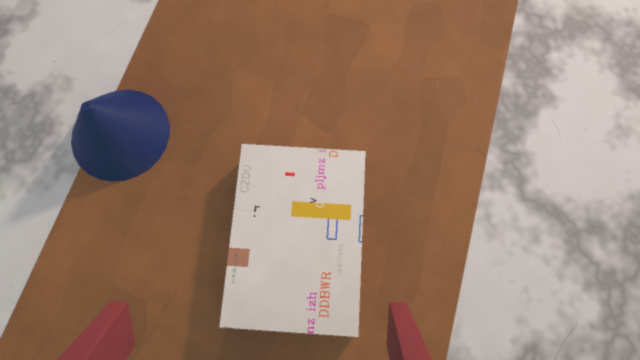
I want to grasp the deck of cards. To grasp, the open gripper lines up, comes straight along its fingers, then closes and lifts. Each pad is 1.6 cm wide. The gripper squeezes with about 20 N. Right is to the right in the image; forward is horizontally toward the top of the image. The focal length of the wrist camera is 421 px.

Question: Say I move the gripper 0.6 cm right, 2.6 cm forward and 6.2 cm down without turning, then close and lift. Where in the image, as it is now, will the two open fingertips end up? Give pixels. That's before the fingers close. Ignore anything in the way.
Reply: (212, 255) and (378, 255)

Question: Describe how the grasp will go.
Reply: It's held firmly, and lifts cleanly.
